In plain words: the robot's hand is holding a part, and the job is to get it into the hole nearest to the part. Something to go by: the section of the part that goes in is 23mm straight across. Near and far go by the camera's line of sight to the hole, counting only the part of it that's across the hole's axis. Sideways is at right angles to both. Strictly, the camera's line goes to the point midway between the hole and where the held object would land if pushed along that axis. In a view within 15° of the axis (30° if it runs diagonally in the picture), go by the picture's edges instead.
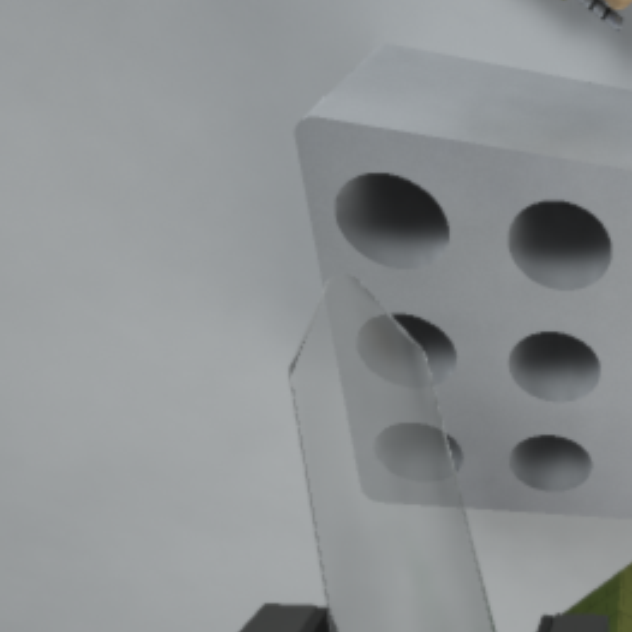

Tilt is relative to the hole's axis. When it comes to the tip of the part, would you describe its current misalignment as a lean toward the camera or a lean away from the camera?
Toward

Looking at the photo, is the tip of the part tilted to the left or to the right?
To the left.

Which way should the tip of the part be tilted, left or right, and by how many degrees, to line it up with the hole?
Right, 29 degrees

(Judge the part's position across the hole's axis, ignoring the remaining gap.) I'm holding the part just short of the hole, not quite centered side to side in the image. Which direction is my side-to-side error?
Leftward.
